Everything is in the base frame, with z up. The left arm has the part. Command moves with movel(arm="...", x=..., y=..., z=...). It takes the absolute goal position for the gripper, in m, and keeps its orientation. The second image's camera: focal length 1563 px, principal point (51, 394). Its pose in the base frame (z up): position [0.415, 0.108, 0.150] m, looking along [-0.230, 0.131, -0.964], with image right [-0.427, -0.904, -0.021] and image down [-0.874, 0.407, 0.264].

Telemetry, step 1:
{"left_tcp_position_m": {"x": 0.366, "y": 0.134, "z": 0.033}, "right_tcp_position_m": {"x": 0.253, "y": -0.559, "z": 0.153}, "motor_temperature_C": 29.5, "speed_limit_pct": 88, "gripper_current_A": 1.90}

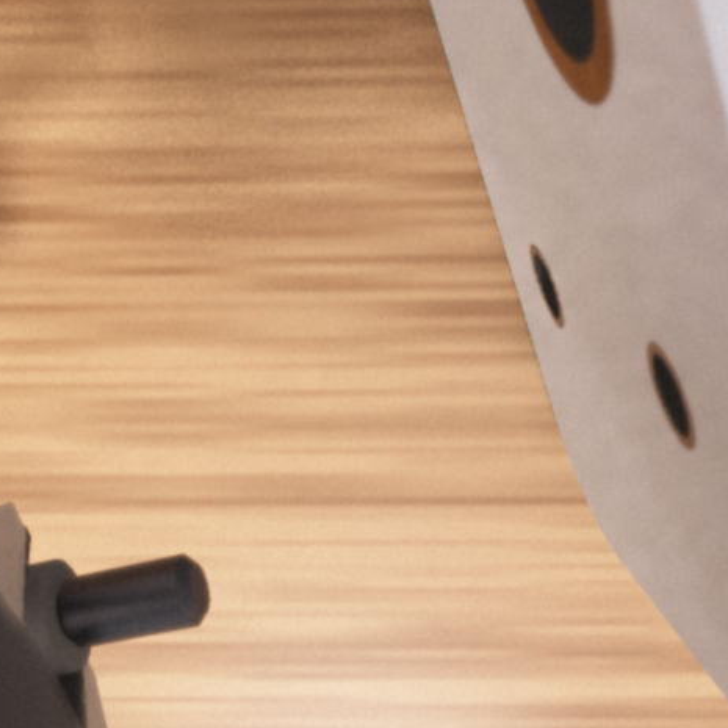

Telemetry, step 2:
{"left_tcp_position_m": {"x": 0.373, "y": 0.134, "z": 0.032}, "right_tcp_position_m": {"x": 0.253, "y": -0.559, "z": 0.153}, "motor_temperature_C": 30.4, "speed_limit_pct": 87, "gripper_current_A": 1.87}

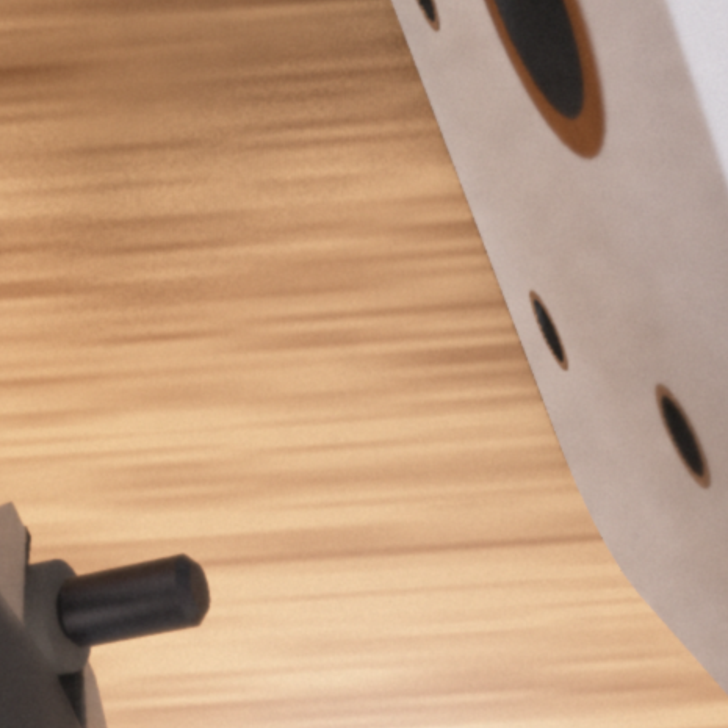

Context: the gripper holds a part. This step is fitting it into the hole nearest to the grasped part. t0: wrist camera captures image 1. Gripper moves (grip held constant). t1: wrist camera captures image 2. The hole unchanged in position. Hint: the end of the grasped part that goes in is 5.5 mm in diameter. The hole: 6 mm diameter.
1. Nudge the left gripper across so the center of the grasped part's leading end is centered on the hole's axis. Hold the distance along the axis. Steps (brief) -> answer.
Now at {"x": 0.373, "y": 0.134, "z": 0.032}
Move by {"x": 0.000, "y": 0.000, "z": 0.007}
x: 0.373 + 0.000 = 0.373
y: 0.134 + 0.000 = 0.134
z: 0.032 + 0.007 = 0.039
=> movel(arm="left", x=0.373, y=0.134, z=0.039)
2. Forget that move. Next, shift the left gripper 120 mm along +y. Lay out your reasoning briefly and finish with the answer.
Now at {"x": 0.373, "y": 0.134, "z": 0.032}
Move by {"x": 0.000, "y": 0.120, "z": 0.000}
x: 0.373 + 0.000 = 0.373
y: 0.134 + 0.120 = 0.254
z: 0.032 + 0.000 = 0.032
=> movel(arm="left", x=0.373, y=0.254, z=0.032)
